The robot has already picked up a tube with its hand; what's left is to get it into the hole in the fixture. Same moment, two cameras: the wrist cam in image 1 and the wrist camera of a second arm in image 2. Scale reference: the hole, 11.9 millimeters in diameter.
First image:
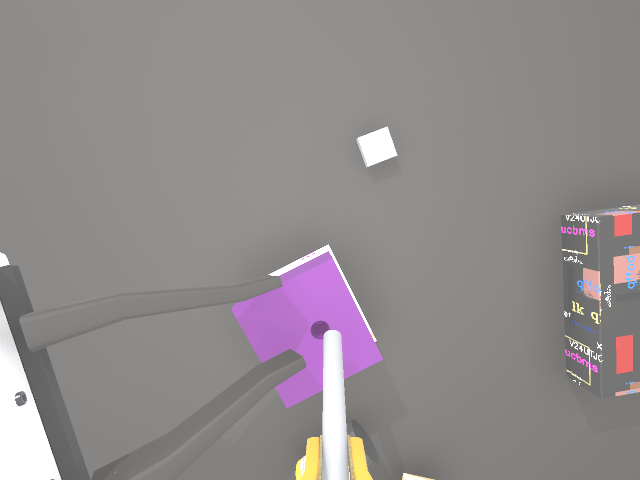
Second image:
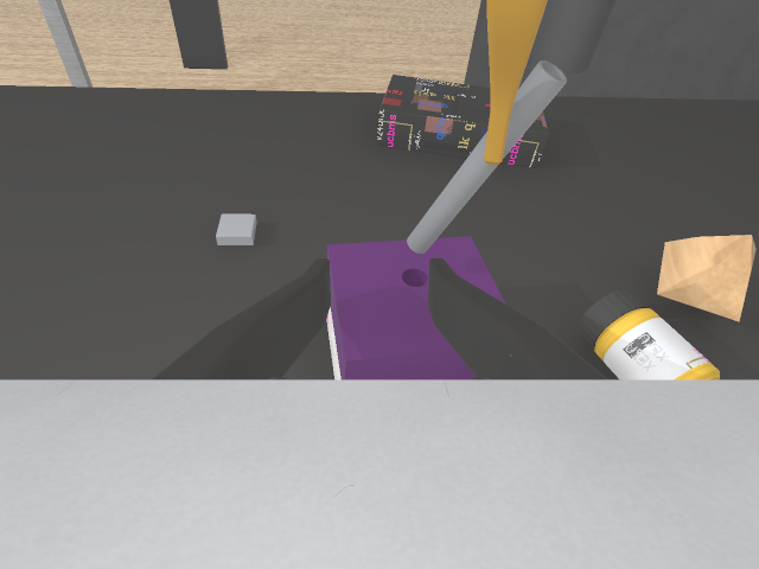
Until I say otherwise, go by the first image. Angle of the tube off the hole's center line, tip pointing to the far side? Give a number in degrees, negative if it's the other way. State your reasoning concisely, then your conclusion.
Tip at [332, 336]
50 mm back along its center line: [334, 425]
If it were straight, that would be at [344, 390]
The difference has a component of 38.4 px to the far side
At about 2.23 px/mm, that's 38.4 / 2.23 = 17.2 mm
Its back end leans asin(17.2 / 50) = 20° that way, so its tip points to the near side
=> -20
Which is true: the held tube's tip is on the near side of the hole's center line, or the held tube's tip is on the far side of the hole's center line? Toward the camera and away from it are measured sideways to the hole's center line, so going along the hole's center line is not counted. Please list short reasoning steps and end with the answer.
The first image: tip at [332, 336], hole at [320, 330]
The second image: tip at [417, 244], hole at [414, 277]
Let g be the gap along the axis, d the offset away from the first image's camera, and s the offset to the right in the first image
s ≈ 6.3 mm
In the first image it looks 4.4 mm out along the axis: 0.4 g + 0.91 d - 0.04 s = 4.4
In the second image it looks 14.5 mm out along the axis: 0.73 g + 0.05 d + 0.68 s = 14.5
Solving: g = 14.1 mm, d = -1.1 mm
=> near side
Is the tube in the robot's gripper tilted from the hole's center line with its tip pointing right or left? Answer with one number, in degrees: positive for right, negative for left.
8
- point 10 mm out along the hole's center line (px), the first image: [321, 337]
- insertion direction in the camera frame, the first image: [-0.08, -0.11, 0.99]
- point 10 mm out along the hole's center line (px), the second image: [417, 261]
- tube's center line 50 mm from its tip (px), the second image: [482, 160]
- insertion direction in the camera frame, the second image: [-0.08, 0.71, 0.70]
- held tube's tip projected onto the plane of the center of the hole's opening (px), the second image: [413, 267]
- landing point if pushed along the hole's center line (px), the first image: [330, 326]
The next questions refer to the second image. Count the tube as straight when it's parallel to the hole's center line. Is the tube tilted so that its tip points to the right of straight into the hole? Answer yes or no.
no
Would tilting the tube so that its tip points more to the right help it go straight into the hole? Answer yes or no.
yes
